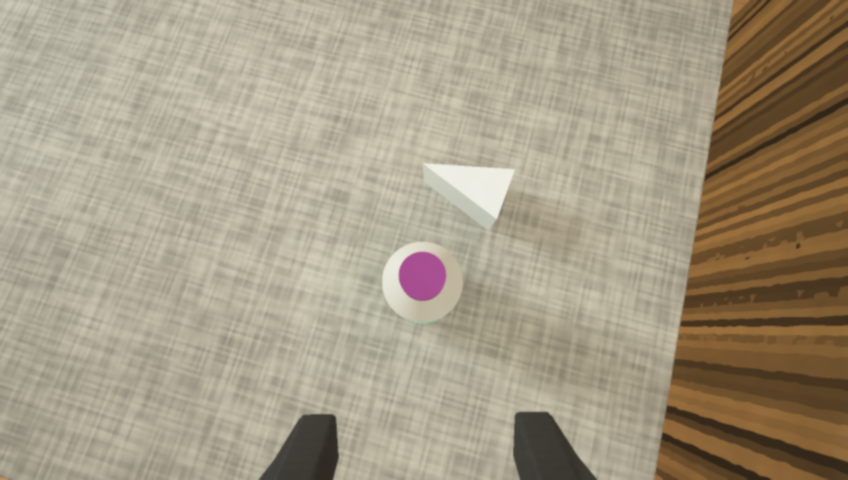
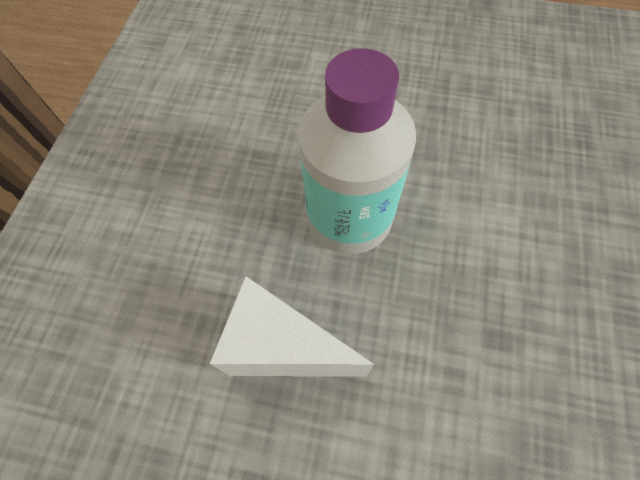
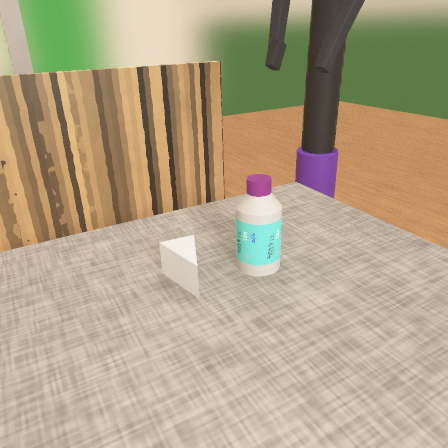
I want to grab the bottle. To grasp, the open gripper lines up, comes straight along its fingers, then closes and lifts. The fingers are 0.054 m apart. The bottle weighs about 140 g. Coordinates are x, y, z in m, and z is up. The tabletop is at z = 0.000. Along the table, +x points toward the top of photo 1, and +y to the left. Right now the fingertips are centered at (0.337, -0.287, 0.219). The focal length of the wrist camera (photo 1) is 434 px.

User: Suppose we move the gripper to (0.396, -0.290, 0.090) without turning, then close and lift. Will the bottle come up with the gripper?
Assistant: Yes.

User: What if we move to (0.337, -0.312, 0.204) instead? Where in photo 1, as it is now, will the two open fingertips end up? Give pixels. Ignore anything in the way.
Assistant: (419, 426) and (577, 424)

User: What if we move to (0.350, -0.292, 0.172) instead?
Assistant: (372, 375) and (501, 373)

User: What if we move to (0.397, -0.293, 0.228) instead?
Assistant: (359, 239) and (530, 237)

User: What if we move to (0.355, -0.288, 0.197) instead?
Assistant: (355, 369) and (502, 367)

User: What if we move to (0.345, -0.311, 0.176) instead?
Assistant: (419, 390) and (551, 388)

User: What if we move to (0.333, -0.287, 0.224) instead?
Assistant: (334, 453) and (516, 451)
